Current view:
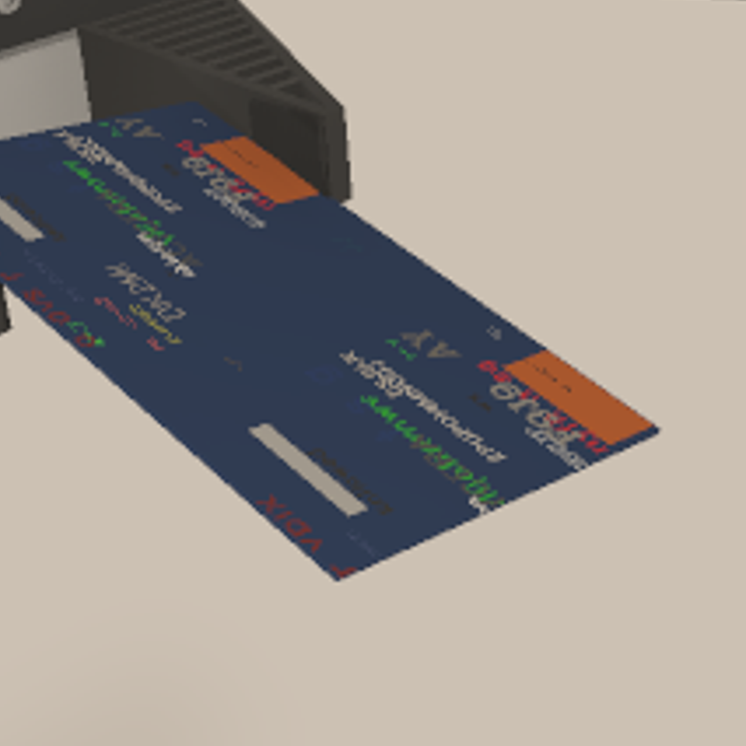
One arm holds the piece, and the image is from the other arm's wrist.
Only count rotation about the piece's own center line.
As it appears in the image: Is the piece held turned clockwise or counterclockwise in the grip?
Clockwise
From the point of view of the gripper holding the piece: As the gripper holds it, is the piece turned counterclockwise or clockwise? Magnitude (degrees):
Counterclockwise, 10°
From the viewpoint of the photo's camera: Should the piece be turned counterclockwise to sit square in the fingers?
Yes
